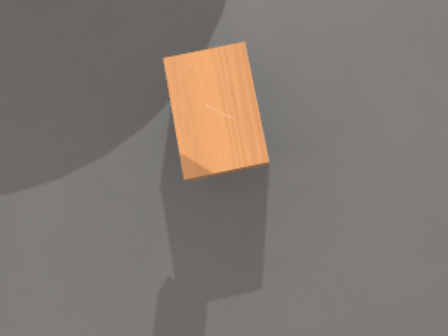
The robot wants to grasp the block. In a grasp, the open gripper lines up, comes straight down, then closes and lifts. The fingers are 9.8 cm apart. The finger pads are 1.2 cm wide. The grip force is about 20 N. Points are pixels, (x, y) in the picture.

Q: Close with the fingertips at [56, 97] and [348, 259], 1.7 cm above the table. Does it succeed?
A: No
